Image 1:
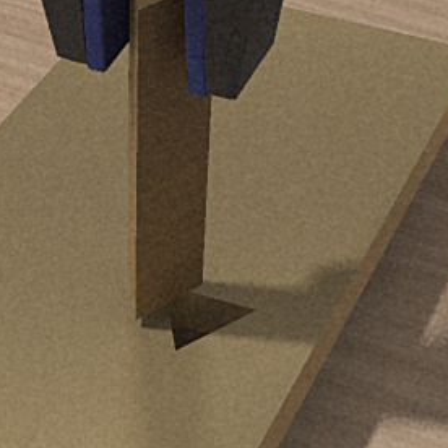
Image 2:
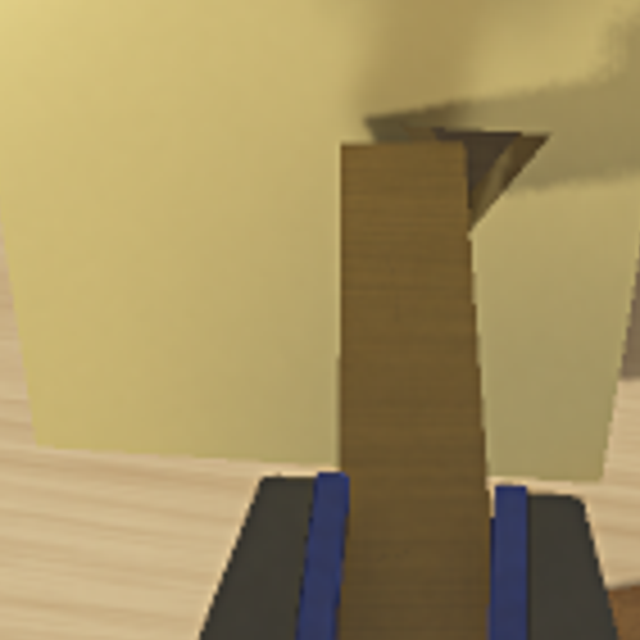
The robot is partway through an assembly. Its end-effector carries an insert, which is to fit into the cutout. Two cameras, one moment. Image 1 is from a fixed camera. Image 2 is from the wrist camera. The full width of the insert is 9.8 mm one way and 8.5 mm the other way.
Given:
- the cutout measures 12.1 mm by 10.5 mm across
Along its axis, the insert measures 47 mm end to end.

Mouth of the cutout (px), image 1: (199, 314)
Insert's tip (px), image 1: (155, 288)
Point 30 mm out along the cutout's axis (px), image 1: (200, 105)
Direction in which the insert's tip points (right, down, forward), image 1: [-0.08, 0.72, 0.69]
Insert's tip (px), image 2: (401, 169)
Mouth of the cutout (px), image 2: (474, 165)
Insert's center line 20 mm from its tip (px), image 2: (407, 354)
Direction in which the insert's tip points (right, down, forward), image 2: [-0.01, -0.73, 0.68]
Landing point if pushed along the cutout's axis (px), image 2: (402, 156)
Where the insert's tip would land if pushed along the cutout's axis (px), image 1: (155, 299)
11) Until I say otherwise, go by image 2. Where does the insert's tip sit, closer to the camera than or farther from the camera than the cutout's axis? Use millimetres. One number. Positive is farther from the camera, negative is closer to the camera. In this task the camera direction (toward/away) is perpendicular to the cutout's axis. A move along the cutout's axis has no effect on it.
0
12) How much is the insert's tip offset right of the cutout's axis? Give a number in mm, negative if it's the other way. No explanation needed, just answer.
-6
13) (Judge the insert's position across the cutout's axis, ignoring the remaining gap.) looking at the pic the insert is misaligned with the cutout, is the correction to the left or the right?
to the right
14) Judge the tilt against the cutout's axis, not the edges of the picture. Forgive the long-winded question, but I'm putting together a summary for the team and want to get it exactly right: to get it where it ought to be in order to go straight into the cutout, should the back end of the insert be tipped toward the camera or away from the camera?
Toward
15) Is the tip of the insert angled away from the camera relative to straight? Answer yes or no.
no
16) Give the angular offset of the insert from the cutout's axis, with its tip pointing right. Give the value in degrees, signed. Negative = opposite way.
-4.6
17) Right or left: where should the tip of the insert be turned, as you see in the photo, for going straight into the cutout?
right
